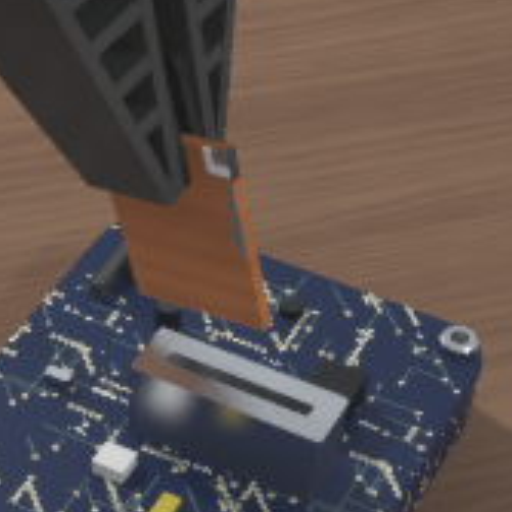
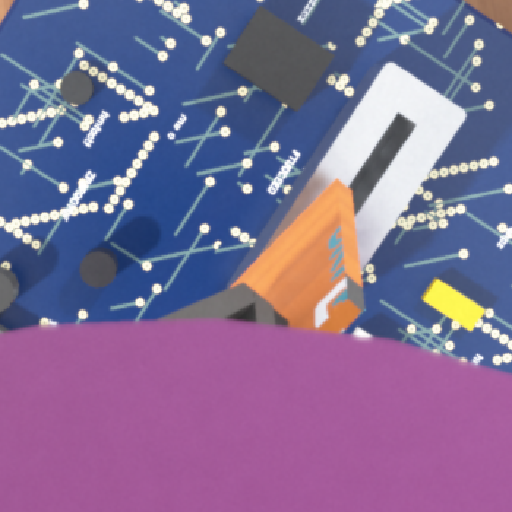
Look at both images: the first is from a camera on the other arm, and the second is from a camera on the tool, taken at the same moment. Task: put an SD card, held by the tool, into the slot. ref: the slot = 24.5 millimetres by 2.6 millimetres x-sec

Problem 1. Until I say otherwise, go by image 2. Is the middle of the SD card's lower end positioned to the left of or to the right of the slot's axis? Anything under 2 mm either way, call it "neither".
left

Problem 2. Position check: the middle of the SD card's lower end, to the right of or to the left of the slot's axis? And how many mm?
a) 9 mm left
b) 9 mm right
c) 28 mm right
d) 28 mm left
a

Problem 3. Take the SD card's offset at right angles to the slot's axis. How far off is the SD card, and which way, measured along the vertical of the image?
5 mm toward the bottom

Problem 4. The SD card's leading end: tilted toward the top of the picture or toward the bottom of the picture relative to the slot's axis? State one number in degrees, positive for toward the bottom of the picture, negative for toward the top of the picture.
-15

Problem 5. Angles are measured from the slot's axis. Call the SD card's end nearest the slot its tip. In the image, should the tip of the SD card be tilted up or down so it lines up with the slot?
down

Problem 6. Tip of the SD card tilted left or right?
Right

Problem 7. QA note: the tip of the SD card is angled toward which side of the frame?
Right

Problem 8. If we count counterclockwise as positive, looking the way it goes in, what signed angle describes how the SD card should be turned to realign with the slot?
9°
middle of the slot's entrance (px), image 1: x=238, y=383
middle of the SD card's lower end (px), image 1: x=204, y=308
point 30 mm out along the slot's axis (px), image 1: x=257, y=227
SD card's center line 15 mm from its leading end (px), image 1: x=184, y=230
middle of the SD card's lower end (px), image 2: x=267, y=262
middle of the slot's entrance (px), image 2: x=345, y=210
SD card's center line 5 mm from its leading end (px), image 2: x=266, y=279
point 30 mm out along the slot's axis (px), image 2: x=379, y=238
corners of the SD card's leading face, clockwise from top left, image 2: x=336, y=177, x=351, y=189, x=201, y=342, x=187, y=330
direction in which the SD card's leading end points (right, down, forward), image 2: [0.08, -0.44, 0.89]
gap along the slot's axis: 7 mm
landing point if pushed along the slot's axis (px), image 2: x=263, y=254
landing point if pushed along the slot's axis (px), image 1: x=200, y=343
